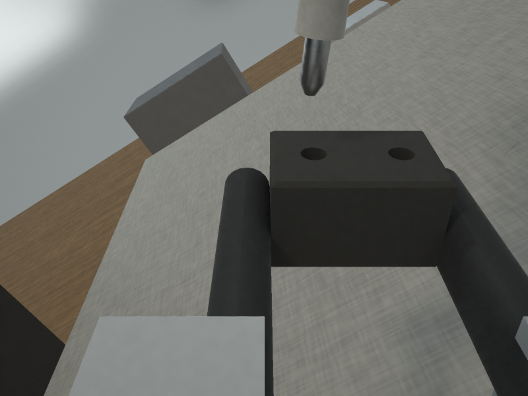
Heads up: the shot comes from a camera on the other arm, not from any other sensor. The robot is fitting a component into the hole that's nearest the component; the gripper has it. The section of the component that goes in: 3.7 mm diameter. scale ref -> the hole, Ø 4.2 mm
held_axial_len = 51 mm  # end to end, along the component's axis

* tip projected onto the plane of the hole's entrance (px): [306, 153]
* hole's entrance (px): [313, 153]
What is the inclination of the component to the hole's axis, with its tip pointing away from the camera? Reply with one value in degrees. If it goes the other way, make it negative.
-1
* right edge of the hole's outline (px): [326, 154]
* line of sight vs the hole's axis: 61°
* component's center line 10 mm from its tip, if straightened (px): [313, 23]
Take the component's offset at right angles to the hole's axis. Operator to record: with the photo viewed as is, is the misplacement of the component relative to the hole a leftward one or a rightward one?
Leftward
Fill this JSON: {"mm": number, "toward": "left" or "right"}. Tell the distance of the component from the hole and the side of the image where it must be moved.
{"mm": 1.1, "toward": "right"}
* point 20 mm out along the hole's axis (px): [322, 23]
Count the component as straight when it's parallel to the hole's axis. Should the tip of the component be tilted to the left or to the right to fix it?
The tip should be tilted to the right.
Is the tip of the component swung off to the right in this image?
No.
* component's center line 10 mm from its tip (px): [320, 24]
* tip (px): [310, 93]
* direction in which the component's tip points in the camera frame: [-0.09, 0.83, 0.56]
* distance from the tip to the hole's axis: 1.1 mm
